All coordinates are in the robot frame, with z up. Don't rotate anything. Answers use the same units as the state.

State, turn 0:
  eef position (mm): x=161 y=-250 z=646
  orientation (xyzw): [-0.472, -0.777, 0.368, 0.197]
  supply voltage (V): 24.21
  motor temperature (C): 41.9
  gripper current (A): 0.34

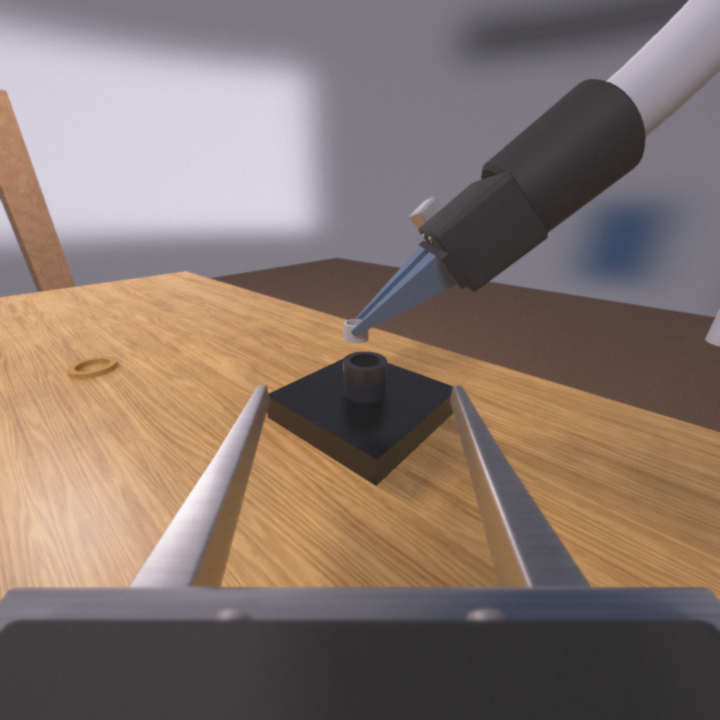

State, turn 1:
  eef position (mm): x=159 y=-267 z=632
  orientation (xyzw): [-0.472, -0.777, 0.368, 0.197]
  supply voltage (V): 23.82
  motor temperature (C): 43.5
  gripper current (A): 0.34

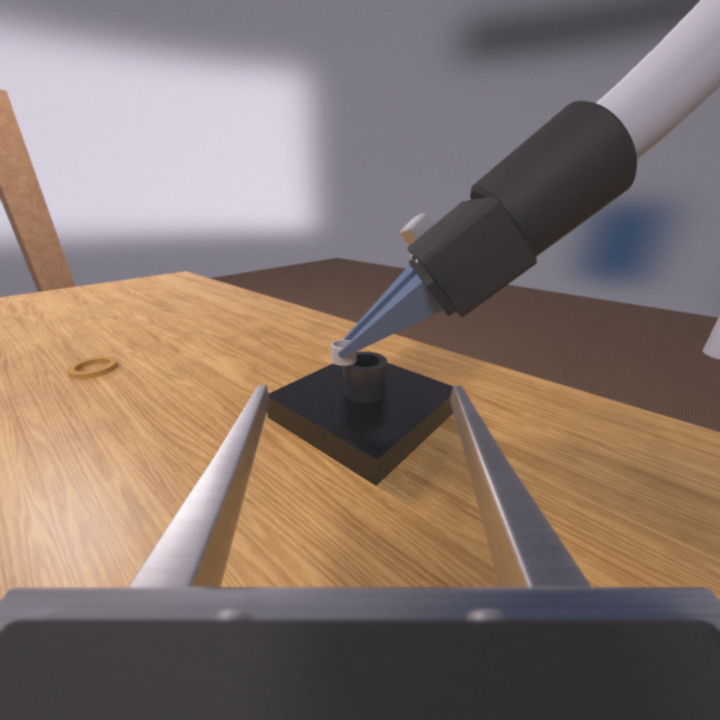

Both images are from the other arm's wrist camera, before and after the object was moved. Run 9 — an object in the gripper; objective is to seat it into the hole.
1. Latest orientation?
[-0.472, -0.777, 0.368, 0.197]

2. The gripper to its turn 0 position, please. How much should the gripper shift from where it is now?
x=2 y=17 z=14
